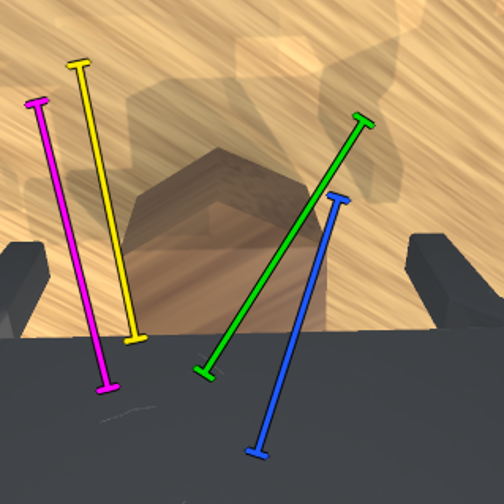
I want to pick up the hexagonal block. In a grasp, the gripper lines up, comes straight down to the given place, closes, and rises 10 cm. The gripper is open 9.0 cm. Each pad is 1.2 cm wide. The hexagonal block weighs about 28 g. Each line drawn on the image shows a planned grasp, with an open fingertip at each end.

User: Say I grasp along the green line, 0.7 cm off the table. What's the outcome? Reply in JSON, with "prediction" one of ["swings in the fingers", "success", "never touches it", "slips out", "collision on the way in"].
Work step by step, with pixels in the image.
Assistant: Open fingertips: [204, 373] and [363, 120]
Way in: clear.
The fingers overlap it by 2.0 cm from their tips.
Width at the pads: 4.4 cm
Once gripped, the pads press on it head-on.
Weight: about 28 g
Center of mass: [225, 263], 1.4 cm horizontally from the middle of where it's gripped
The pads can hold that.
Answer: {"prediction": "success"}
